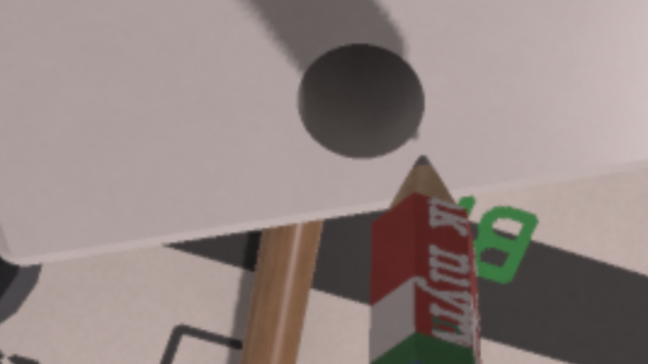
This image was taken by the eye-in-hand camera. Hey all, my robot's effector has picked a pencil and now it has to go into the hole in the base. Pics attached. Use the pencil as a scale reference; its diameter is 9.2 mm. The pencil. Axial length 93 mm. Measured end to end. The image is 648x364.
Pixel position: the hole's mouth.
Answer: (361, 102)

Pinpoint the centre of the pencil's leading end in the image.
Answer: (422, 159)

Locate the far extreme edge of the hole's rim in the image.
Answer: (361, 158)

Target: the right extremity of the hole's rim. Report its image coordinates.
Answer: (424, 103)

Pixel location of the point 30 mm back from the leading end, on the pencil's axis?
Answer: (425, 355)

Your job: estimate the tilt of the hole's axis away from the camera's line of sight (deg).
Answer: 26.3°

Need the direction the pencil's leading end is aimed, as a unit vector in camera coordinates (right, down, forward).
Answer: [-0.05, -0.59, 0.81]

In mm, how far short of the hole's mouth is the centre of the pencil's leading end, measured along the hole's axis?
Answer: 2.3 mm

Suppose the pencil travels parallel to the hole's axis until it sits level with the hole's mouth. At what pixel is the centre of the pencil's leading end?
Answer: (422, 147)

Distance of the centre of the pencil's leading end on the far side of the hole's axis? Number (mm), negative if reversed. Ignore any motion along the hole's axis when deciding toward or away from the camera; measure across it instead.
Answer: 4.3

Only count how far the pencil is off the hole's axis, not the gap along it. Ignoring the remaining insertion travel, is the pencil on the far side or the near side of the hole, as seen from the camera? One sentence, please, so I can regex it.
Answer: It is on the far side.

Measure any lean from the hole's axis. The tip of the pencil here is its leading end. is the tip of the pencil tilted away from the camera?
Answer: no

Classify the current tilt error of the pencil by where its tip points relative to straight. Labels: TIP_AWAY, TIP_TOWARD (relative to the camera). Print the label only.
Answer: TIP_TOWARD
